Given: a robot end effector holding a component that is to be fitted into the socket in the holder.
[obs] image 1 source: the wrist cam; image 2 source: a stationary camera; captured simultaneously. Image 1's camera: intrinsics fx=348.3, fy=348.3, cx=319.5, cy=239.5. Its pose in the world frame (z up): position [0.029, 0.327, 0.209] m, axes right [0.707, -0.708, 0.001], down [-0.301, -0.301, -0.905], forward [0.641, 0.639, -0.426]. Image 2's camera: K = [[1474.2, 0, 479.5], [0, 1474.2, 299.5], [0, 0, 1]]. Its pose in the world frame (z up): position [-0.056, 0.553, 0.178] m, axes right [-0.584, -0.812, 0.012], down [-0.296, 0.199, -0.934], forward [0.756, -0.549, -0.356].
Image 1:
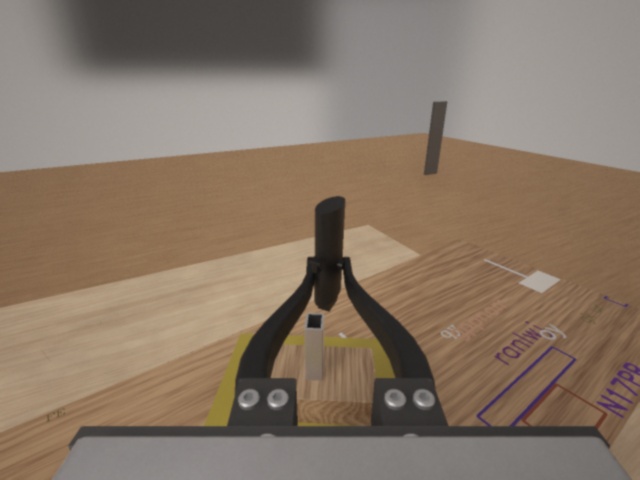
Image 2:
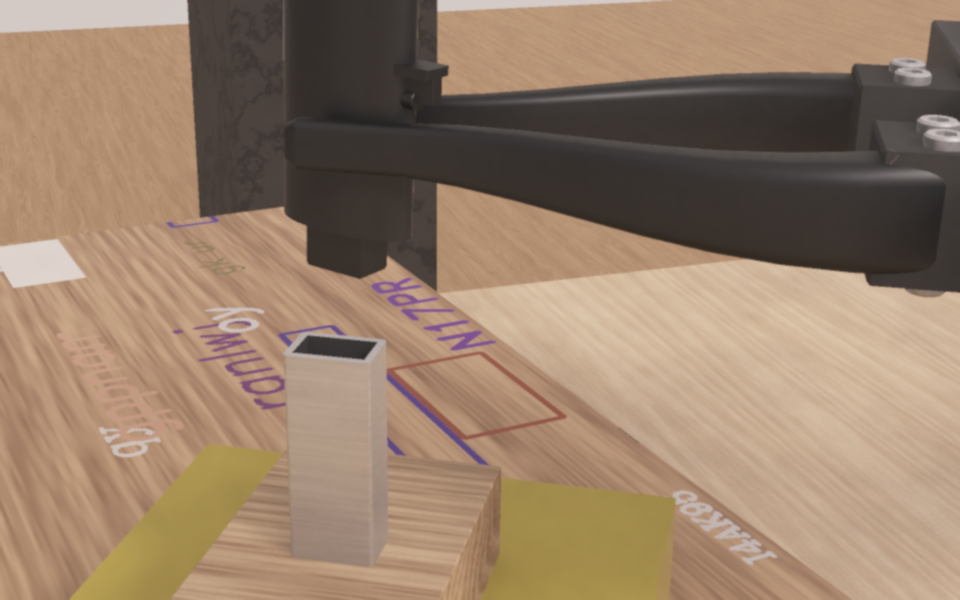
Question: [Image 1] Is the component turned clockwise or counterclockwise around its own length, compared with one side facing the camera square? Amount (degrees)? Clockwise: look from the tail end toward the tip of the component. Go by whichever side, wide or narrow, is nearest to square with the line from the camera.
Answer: clockwise, 23°
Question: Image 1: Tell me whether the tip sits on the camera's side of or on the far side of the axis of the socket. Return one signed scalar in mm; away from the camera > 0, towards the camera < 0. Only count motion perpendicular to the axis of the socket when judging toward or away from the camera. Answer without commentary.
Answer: -0.3
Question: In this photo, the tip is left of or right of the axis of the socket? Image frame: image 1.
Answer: right
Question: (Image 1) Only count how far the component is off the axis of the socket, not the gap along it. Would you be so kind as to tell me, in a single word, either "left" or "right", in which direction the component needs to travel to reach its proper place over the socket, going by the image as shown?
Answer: left
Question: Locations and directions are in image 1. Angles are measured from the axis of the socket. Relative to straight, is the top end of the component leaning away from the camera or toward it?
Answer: It leans 2 degrees toward the camera.
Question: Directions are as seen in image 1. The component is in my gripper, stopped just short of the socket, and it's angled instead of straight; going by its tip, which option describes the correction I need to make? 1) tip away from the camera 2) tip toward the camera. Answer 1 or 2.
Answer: 2
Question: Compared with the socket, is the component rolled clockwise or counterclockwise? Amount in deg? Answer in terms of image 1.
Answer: clockwise, 22°
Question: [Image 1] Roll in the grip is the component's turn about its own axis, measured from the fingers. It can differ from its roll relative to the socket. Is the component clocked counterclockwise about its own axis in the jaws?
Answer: no
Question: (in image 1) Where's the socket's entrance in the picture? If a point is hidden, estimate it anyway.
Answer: [314, 321]
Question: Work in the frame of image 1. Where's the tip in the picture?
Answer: [327, 304]
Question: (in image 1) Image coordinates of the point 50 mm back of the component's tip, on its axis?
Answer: [330, 221]
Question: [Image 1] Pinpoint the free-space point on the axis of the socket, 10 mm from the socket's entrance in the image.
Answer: [314, 306]
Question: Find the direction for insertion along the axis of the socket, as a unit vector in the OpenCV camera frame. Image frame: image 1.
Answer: [0.00, 0.90, 0.43]
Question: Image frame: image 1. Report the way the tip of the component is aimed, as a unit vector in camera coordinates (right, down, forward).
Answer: [-0.01, 0.89, 0.45]
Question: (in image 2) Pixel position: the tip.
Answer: [346, 266]
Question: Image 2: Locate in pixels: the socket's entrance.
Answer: [335, 347]
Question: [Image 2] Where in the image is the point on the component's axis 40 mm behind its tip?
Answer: [349, 25]
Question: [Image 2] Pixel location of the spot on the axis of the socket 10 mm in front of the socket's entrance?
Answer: [333, 290]
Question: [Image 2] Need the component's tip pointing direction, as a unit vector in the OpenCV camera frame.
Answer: [-0.04, 0.94, 0.35]
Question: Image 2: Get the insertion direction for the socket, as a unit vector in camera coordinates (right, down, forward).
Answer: [-0.01, 0.93, 0.36]
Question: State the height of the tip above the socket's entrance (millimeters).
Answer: 11.5 mm
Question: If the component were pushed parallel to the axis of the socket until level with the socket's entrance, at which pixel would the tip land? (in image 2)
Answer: [348, 330]
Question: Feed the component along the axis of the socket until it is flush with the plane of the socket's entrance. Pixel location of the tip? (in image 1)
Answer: [327, 321]
